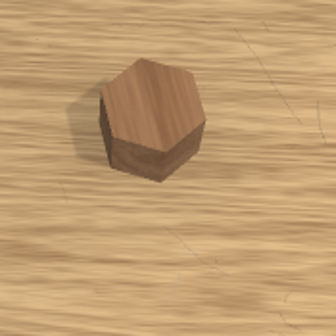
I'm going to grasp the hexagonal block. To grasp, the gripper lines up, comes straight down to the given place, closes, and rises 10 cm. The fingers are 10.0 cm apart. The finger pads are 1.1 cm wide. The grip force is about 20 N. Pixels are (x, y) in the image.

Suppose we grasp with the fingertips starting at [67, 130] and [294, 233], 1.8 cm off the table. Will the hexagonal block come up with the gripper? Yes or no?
No
